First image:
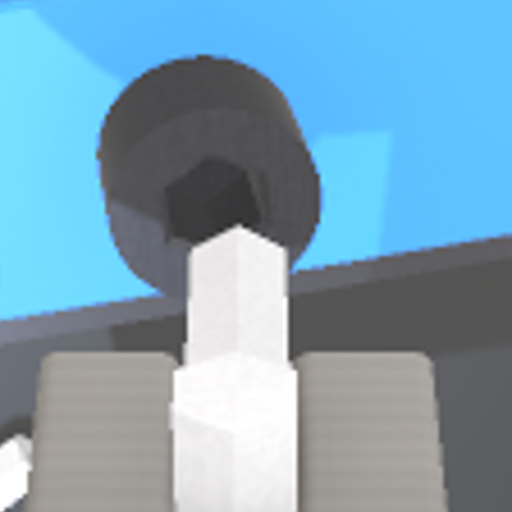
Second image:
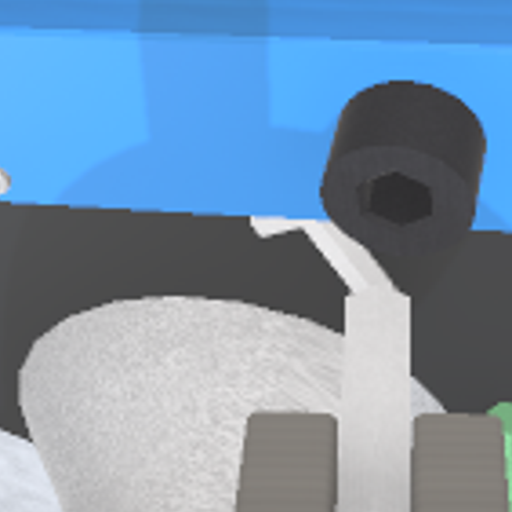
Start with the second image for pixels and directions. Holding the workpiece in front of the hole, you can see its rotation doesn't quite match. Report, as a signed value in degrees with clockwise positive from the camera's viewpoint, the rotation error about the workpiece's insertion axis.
+6 degrees

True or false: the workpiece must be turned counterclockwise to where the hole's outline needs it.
True

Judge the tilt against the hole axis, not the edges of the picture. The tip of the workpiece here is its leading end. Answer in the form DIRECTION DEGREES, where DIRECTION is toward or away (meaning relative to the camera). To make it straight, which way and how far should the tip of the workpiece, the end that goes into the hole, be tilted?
toward 2

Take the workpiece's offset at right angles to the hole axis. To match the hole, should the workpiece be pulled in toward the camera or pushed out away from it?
Pulled in

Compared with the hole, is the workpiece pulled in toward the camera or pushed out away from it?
Pushed out

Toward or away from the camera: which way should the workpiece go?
Toward the camera

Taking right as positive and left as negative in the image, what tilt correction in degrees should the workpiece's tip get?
9°
